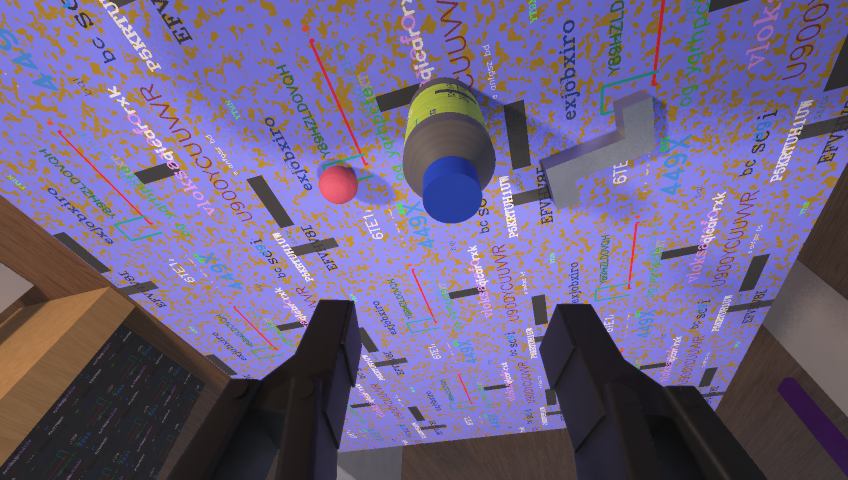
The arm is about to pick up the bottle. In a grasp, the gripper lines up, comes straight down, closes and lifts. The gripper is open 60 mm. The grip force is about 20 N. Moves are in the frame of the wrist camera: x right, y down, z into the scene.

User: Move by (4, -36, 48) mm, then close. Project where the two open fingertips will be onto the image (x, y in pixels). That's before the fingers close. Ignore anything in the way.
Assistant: (386, 221) and (517, 223)

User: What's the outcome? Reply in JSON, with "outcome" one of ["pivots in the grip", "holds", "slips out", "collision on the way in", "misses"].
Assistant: {"outcome": "misses"}
